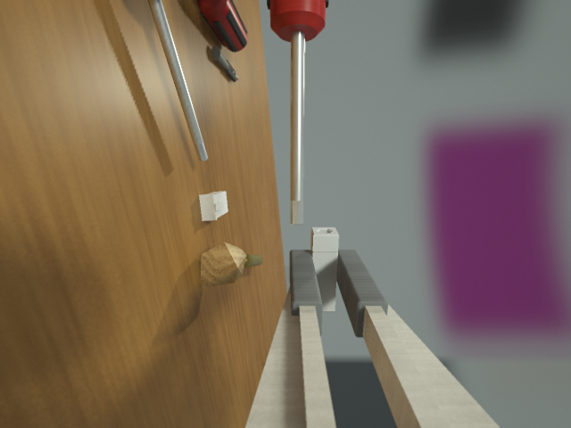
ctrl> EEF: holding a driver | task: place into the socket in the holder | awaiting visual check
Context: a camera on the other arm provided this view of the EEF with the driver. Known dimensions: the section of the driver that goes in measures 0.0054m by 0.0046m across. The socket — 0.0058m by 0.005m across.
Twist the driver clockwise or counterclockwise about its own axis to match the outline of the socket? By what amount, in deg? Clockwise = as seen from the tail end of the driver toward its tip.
Hard to tell from this view: somewhere between 0 deg and 37 deg counterclockwise. A closer look or another angle would help.

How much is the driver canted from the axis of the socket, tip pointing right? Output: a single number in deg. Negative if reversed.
1

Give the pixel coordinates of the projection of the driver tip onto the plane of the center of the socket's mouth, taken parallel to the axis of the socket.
[296, 230]

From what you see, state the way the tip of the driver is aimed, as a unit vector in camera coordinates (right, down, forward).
[0.00, 0.99, 0.14]

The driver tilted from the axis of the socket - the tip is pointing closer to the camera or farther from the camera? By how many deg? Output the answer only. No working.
8 deg closer

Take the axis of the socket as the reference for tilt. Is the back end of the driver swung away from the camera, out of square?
Yes

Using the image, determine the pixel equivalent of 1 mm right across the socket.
2.4

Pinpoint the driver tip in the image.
[296, 224]

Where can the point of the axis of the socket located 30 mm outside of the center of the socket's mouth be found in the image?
[327, 158]

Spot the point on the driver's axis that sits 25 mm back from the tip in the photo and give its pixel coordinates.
[297, 163]

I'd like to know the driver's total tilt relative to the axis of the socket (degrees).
8
